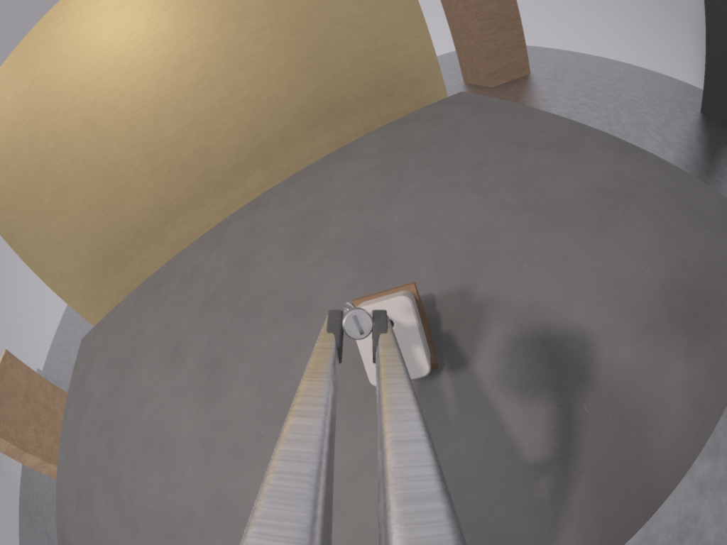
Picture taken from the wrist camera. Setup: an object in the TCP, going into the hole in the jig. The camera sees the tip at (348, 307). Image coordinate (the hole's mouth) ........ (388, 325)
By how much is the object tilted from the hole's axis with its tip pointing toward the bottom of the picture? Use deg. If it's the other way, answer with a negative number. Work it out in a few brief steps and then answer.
Tip at (348, 307)
30 mm back along its center line: (355, 319)
If it were straight, that would be at (330, 320)
The difference has a component of 2.2 px toward the top of the picture
At about 2.44 px/mm, that's 2.2 / 2.44 = 0.9 mm
Its back end leans asin(0.9 / 30) = 2° that way, so its tip points toward the bottom of the picture
Final answer: +2
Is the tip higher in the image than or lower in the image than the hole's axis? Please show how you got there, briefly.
Tip at (348, 307), hole at (388, 325)
Gap along the axis ≈ 28.1 mm
Pushed straight in, it lands at (360, 299)
Its miss has a component of 24.7 px toward the top of the picture
Scale that way ≈ 1.67 px/mm
Offset = 24.7 / 1.67 = 14.8 mm
Final answer: Higher
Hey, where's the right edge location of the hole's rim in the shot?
(393, 325)
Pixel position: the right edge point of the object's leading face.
(354, 307)
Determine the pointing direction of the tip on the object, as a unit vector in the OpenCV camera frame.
[-0.13, -0.03, 0.99]
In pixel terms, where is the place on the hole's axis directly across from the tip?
(381, 338)
